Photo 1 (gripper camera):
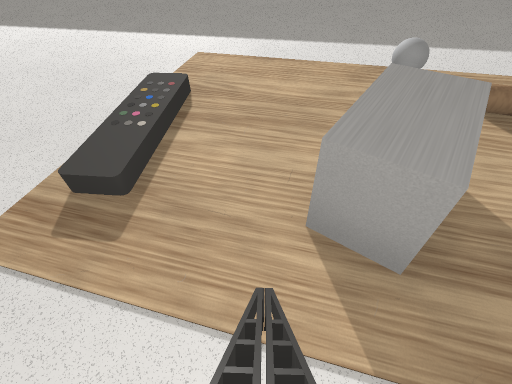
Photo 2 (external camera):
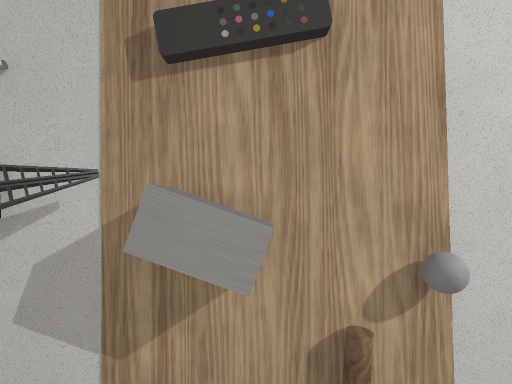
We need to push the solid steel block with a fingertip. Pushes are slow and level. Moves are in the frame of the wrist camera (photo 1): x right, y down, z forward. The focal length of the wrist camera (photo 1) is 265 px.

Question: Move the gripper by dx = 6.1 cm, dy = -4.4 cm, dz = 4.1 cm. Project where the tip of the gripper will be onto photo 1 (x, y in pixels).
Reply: (366, 192)

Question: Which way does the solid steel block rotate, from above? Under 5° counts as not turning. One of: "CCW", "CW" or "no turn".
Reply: no turn

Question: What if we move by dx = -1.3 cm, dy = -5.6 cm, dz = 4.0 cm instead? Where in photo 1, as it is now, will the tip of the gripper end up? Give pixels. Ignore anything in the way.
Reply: (238, 169)
